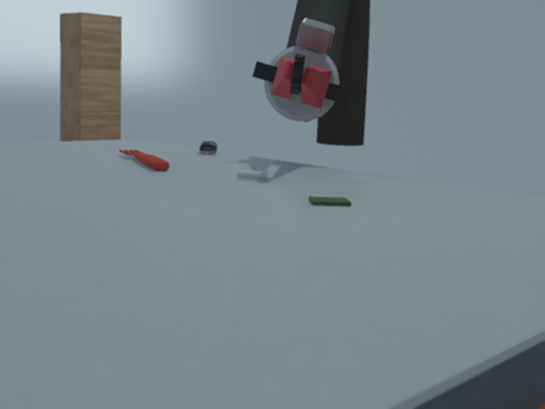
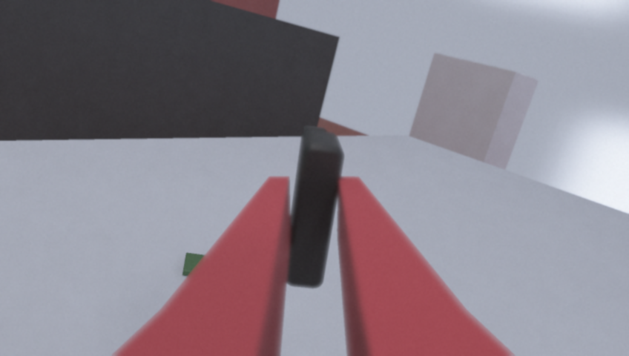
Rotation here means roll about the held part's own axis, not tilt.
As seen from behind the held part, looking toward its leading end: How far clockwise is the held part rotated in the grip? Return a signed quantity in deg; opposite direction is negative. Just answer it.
8
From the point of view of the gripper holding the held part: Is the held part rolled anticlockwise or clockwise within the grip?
clockwise
